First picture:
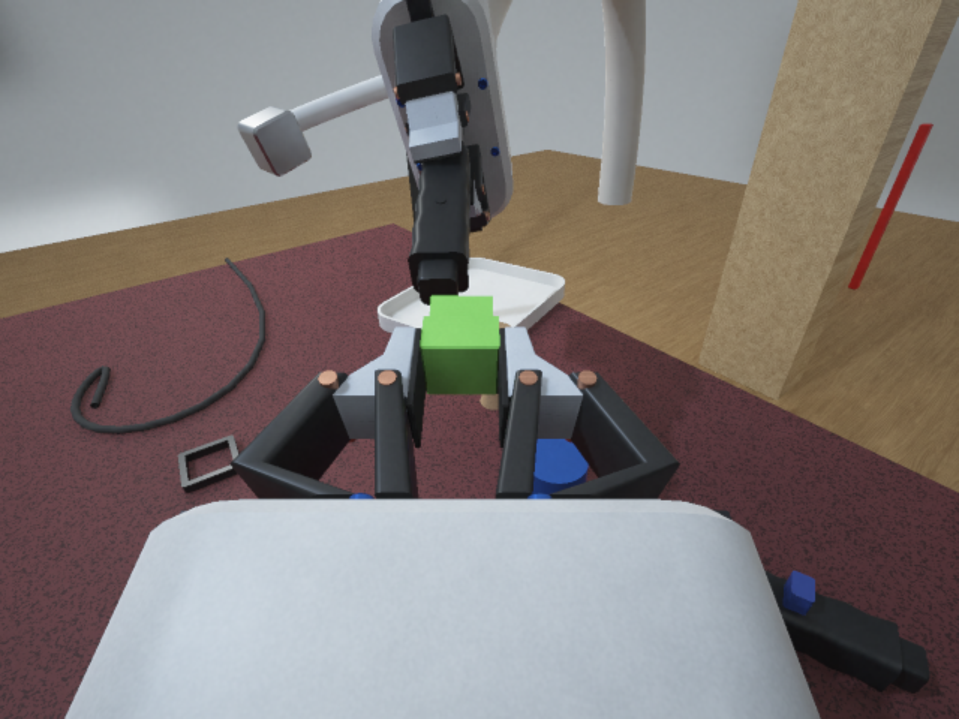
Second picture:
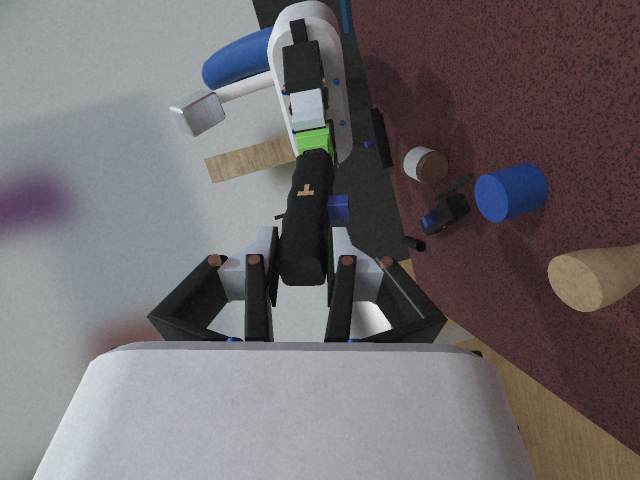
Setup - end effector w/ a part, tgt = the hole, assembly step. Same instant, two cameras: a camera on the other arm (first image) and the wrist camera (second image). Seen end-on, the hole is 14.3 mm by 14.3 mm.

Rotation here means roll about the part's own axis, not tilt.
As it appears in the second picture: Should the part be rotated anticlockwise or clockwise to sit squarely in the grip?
clockwise

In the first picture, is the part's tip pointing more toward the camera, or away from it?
toward
